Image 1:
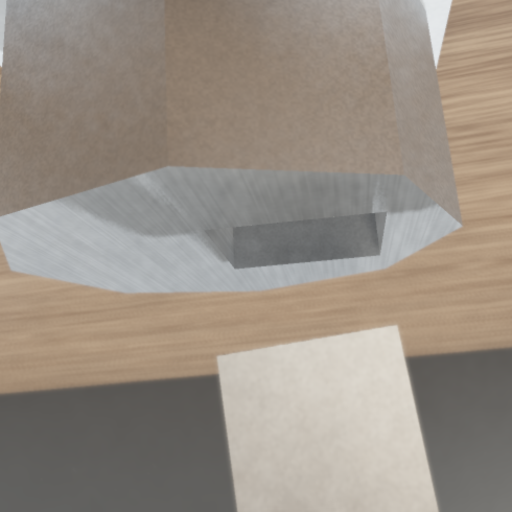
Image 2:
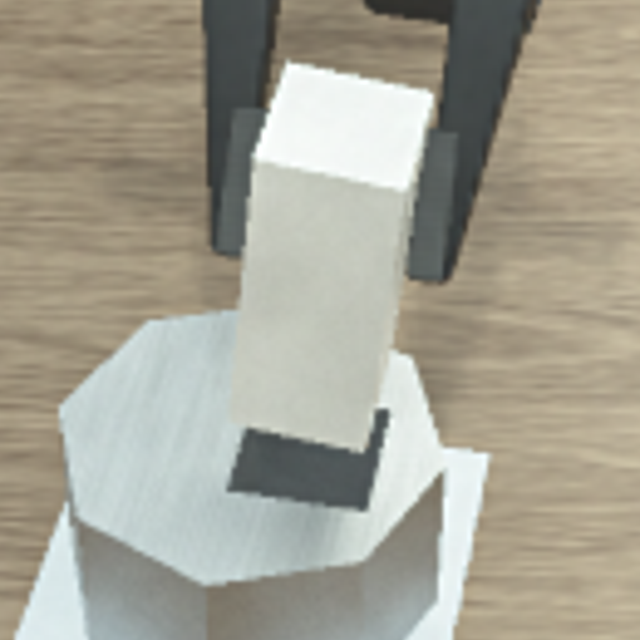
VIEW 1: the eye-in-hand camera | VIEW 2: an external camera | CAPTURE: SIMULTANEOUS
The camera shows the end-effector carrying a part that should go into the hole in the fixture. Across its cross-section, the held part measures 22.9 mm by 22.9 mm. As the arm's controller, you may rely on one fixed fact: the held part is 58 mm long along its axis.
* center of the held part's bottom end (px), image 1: (310,348)
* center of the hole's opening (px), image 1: (301,244)
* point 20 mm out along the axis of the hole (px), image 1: (313,383)
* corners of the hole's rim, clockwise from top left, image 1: (204,230), (387,211), (380,255), (234,269)
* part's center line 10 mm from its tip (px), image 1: (323,422)
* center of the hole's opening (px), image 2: (310,449)
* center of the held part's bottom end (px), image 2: (310,388)
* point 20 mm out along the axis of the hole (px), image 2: (311,366)
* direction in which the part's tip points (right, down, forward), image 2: [-0.11, 0.69, 0.72]
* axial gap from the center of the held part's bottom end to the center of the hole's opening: 15 mm
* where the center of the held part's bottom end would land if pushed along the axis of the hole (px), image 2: (310,451)
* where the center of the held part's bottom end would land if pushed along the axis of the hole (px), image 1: (301,244)
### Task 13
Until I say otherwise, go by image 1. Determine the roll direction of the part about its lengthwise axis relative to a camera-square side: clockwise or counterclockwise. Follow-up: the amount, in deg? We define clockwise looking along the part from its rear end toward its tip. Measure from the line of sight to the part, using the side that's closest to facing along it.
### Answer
counterclockwise, 2°
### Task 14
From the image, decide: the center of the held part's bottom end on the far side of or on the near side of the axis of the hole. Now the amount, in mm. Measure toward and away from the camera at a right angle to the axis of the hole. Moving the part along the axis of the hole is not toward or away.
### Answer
0 mm
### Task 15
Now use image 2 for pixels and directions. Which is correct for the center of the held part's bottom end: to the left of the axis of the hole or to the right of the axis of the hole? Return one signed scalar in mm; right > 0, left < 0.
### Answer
0
